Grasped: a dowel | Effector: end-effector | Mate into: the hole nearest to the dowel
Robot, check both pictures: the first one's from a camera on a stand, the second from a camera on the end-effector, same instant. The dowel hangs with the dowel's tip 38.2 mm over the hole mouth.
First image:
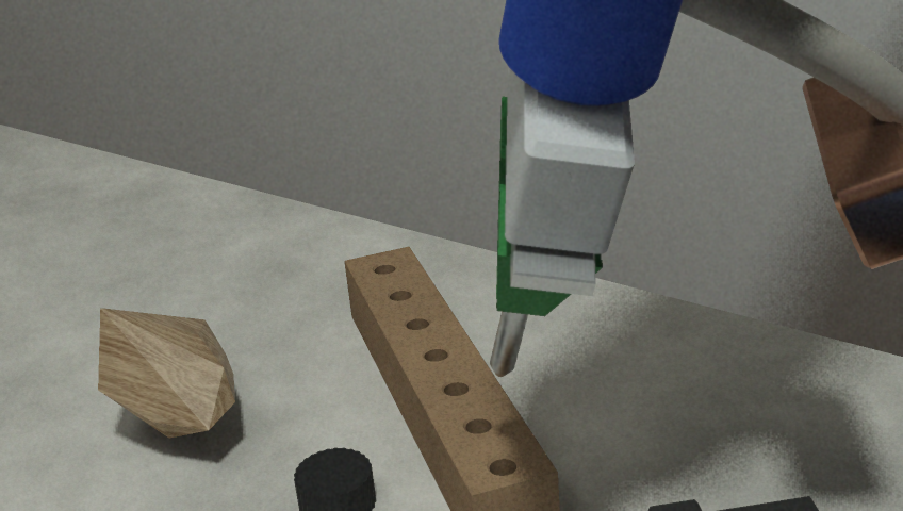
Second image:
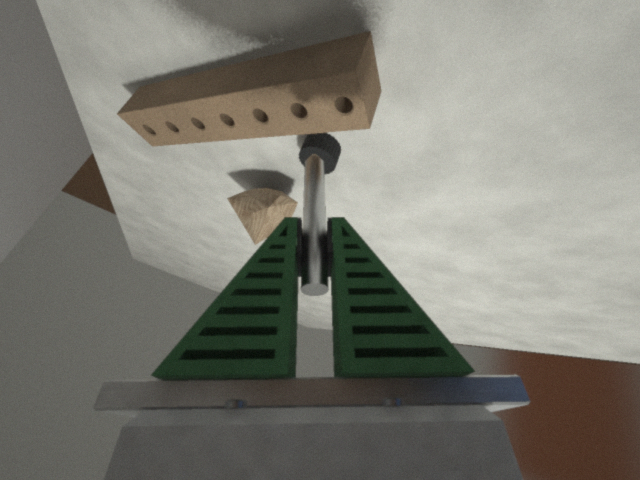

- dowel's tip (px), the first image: (500, 373)
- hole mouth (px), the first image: (502, 465)
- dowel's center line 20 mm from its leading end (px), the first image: (509, 337)
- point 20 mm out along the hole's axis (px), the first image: (499, 421)
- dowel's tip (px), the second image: (314, 157)
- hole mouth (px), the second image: (343, 106)
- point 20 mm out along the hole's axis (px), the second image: (332, 133)
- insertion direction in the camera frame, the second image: [0.29, -0.87, 0.40]
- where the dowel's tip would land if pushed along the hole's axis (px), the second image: (336, 102)
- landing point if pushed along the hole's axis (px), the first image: (506, 458)
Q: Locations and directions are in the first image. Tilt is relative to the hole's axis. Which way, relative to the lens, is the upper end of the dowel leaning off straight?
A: Toward the lens
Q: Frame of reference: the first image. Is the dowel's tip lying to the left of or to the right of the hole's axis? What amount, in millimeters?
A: 1.4 mm right
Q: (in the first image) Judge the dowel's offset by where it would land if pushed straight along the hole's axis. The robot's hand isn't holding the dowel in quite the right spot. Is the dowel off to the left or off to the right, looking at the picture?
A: It's off to the right.
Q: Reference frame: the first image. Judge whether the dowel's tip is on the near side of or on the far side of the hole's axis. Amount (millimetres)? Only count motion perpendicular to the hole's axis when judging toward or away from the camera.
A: 3.8 mm to the far side
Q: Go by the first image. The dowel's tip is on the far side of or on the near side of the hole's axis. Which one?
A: far side
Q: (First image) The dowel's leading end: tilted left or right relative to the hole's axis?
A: left
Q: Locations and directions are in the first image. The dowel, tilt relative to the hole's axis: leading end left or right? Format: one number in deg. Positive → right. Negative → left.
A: -11
